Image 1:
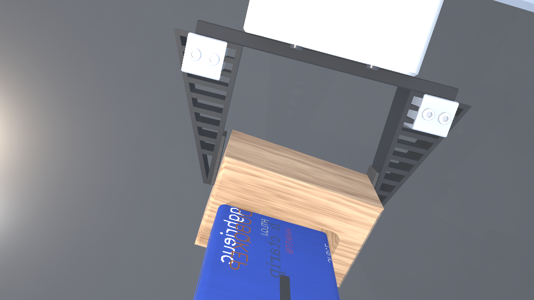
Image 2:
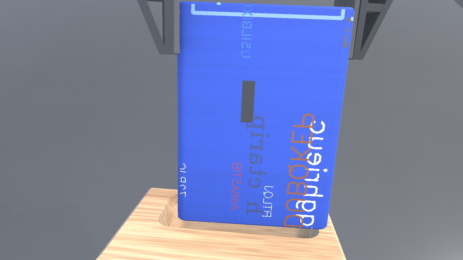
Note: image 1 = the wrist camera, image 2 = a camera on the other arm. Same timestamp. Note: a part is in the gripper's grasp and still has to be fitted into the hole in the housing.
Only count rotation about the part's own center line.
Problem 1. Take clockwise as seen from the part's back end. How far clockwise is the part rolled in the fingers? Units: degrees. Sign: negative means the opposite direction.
17

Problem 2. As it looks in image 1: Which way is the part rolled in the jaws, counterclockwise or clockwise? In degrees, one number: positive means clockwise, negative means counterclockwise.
17

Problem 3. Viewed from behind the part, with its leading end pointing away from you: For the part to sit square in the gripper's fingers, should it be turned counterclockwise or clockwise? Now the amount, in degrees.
17° counterclockwise

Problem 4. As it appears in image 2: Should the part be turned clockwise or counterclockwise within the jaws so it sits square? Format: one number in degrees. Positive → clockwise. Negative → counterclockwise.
-17
